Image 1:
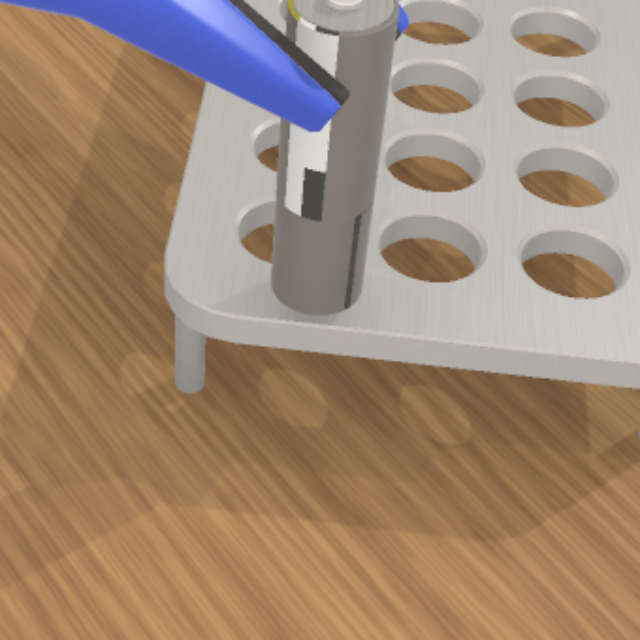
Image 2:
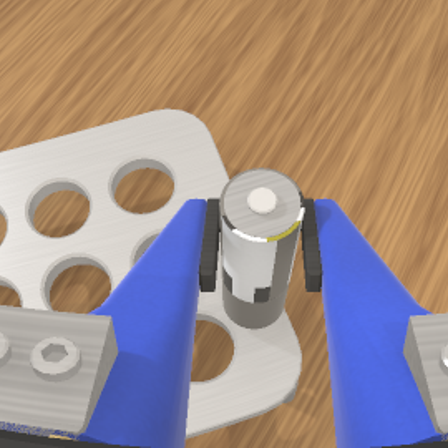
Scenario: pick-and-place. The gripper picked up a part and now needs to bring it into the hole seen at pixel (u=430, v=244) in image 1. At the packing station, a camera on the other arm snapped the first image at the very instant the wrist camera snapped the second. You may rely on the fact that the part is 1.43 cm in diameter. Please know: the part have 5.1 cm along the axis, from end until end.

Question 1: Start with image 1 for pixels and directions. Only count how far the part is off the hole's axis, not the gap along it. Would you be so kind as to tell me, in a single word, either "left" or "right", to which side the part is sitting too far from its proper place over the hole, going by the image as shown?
left

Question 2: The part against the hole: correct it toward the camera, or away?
away

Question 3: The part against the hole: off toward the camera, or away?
toward the camera

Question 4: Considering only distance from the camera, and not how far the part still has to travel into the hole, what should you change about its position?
Move it farther from the camera

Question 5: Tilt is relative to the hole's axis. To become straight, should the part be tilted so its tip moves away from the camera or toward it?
It should be tilted so its tip moves toward the camera.
